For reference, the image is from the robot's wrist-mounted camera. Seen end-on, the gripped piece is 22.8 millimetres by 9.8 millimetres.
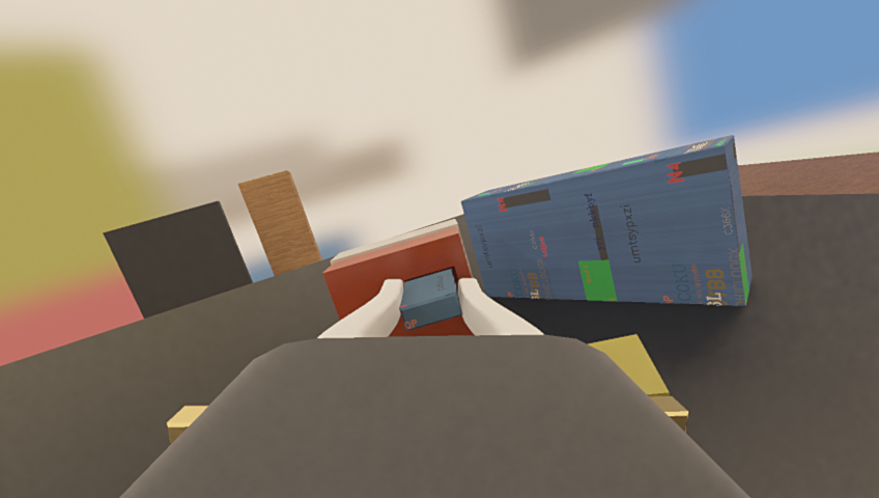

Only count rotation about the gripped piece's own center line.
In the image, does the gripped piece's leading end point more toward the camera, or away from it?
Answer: away
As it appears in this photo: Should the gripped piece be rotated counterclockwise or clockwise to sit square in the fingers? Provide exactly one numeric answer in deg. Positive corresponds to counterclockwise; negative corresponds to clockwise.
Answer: -16
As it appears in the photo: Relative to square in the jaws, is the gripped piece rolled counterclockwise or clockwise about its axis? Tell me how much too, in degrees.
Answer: 16° counterclockwise
